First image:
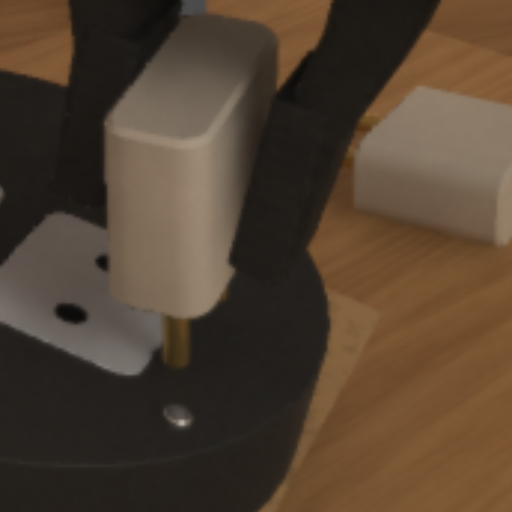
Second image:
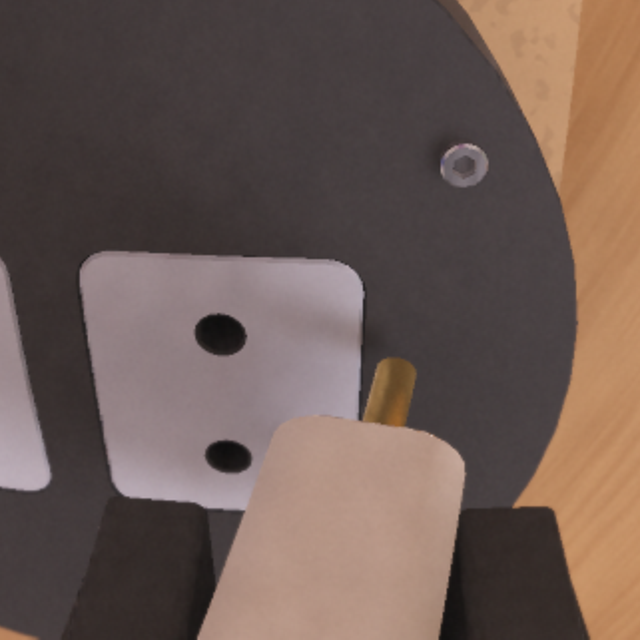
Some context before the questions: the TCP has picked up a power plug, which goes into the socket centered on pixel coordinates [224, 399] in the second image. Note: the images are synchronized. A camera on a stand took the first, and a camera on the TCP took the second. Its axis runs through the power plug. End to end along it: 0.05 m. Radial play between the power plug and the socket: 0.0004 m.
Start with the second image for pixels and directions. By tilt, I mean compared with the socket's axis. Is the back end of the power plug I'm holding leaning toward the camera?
No.

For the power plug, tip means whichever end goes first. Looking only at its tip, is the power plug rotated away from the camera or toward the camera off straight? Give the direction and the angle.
Toward the camera, 8°

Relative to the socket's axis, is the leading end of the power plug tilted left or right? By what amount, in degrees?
Right, 11 degrees

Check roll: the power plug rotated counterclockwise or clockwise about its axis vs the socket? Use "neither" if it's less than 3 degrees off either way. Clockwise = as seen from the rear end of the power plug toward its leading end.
neither

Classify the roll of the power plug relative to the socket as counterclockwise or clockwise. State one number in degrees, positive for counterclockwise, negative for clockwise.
0
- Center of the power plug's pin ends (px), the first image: (195, 329)
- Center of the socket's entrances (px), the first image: (91, 288)
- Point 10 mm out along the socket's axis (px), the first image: (104, 239)
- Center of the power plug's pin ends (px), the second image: (393, 424)
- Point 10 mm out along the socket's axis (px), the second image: (213, 457)
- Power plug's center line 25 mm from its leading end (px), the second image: (348, 606)
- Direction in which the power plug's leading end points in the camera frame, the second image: [0.22, -0.46, 0.86]
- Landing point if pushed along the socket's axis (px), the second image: (392, 414)
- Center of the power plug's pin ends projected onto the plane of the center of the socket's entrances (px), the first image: (193, 337)

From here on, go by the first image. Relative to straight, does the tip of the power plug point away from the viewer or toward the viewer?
away

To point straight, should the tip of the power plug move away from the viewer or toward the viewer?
toward
